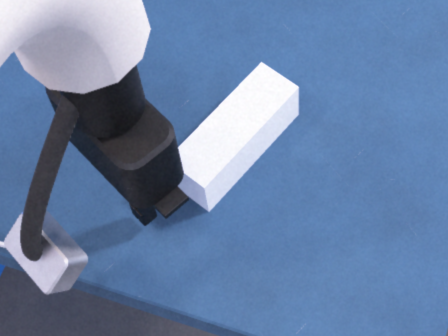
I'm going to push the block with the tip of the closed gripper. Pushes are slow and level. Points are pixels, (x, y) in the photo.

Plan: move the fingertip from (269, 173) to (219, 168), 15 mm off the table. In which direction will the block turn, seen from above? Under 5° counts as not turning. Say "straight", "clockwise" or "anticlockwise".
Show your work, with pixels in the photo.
In the photo, it goes mostly left.
The center of mass is at (235, 135). Projected to the push's height, it's at (236, 140).
The push's line passes below the center of mass.
Pushing left, below the center of mass, turns it clockwise.
Answer: clockwise
